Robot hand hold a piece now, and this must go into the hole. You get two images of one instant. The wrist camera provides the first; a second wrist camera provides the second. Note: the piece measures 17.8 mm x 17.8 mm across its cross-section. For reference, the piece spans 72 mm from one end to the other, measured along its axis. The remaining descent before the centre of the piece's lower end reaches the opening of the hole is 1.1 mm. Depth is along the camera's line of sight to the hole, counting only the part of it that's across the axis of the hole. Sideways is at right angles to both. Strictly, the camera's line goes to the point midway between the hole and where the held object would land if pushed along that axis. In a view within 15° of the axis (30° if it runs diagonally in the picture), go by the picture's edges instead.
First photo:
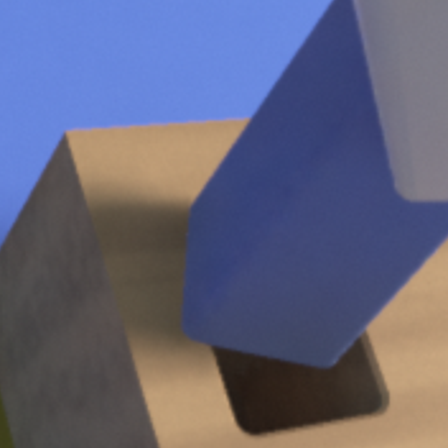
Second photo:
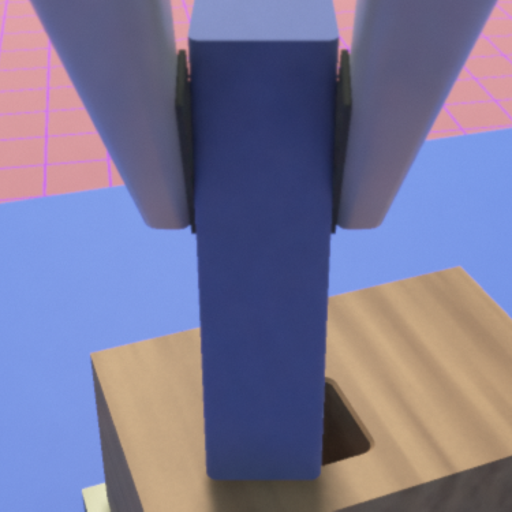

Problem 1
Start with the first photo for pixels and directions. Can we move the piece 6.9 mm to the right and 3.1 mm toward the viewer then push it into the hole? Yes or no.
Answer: No. Turn the piece 21 degrees anticlockwise, as seen from its top. Then make that move, and guide it straight in.
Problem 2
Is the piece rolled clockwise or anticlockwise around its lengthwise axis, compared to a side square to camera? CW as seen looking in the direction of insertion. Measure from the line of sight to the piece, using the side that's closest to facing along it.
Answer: anticlockwise
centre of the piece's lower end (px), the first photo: [262, 282]
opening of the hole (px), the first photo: [292, 345]
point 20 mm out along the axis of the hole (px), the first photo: [368, 256]
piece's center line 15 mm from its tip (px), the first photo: [317, 214]
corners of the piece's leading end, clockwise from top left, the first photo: [190, 195], [338, 231], [336, 370], [180, 338]
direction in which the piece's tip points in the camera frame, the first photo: [-0.47, 0.54, 0.70]
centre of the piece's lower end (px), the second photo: [263, 437]
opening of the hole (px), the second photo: [301, 424]
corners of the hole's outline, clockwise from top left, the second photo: [231, 402], [328, 376], [375, 447], [270, 478]
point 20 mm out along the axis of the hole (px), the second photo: [304, 329]
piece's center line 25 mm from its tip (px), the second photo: [263, 314]
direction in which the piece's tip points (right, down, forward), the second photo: [0.00, 0.86, 0.50]
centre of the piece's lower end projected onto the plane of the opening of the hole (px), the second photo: [263, 442]
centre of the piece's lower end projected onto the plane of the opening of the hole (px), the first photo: [258, 287]
